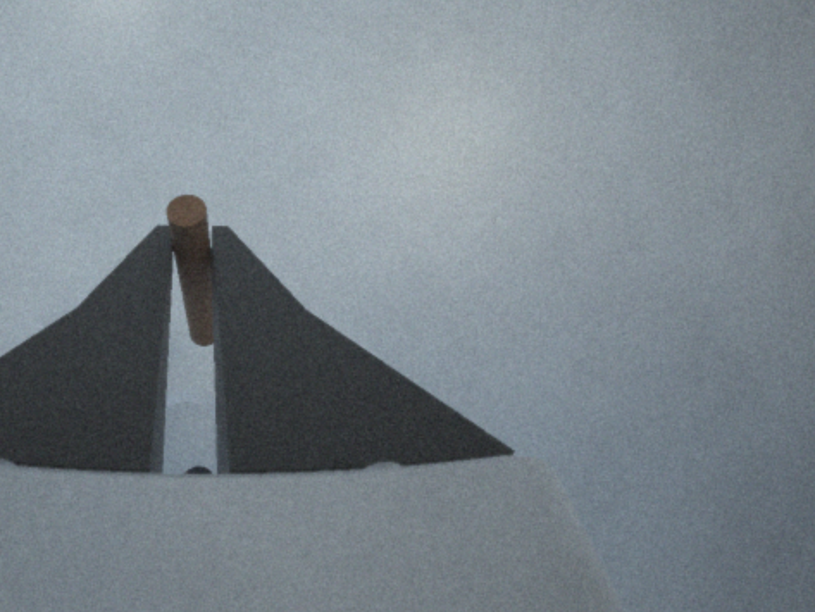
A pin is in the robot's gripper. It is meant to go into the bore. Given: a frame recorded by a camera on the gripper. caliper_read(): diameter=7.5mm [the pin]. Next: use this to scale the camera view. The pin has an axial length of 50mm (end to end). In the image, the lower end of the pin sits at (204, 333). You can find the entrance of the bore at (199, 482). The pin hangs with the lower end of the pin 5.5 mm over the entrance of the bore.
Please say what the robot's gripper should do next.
Swing the pin's back end 30 degrees down in the image, pivoting on its tip. Move the pin 2 mm left and 41 mm down in the image. Then push it straight in.
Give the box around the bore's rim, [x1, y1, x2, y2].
[182, 466, 215, 497]
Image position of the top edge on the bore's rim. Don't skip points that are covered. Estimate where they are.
(199, 466)
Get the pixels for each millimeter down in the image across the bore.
3.5
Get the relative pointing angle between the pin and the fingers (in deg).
63
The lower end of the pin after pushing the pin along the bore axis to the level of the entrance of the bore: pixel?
(205, 331)
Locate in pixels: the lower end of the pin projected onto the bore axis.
(197, 488)
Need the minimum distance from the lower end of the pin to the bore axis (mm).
41
